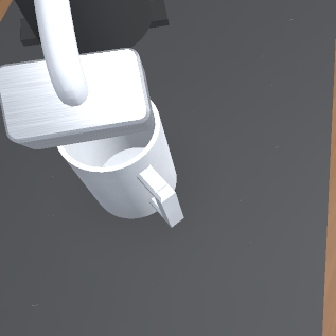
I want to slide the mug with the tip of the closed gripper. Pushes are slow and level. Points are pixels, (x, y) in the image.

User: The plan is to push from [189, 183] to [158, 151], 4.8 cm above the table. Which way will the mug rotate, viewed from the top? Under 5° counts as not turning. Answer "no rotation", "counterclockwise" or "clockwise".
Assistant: counterclockwise
